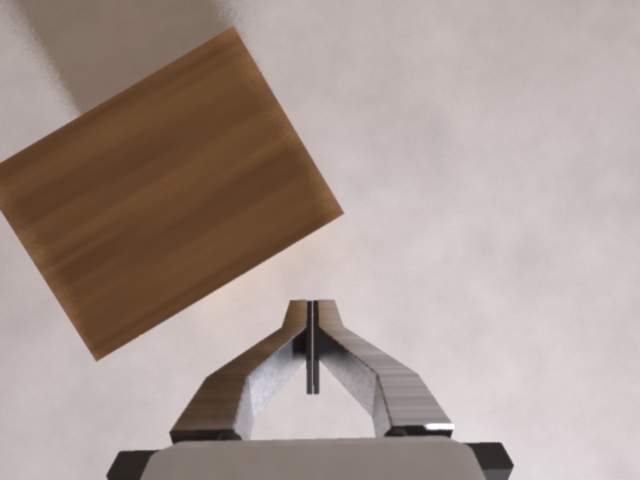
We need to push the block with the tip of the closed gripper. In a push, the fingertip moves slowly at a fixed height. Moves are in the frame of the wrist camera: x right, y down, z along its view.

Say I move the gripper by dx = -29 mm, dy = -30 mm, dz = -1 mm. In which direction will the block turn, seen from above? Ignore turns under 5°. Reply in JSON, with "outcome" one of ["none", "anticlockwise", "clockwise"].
{"outcome": "none"}

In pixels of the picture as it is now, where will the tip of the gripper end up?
(238, 238)
